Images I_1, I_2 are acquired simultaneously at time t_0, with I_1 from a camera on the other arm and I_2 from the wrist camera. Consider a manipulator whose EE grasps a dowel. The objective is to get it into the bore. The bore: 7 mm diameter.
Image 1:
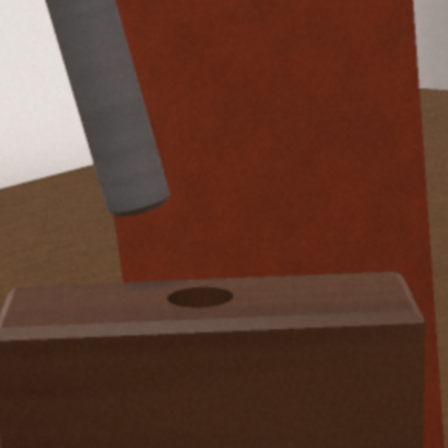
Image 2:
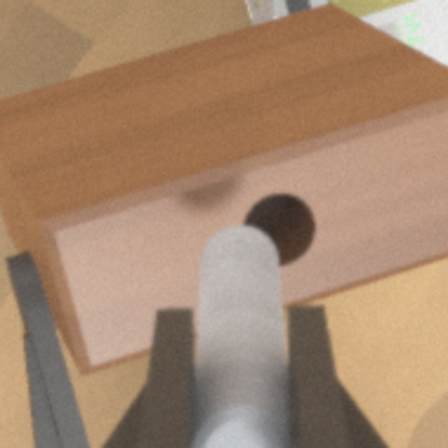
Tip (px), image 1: (140, 208)
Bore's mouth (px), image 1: (200, 297)
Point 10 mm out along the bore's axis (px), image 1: (196, 204)
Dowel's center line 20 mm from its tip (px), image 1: (84, 17)
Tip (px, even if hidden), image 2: (239, 260)
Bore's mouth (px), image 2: (279, 229)
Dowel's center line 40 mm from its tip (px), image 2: (242, 420)
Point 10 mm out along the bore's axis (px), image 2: (308, 258)
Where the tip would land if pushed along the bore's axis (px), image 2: (215, 233)
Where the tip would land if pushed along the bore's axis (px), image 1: (145, 294)

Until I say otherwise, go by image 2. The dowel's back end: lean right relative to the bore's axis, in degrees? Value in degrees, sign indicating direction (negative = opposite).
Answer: -13.2

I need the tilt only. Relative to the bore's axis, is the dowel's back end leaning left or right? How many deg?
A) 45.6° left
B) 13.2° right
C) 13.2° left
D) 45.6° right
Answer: C
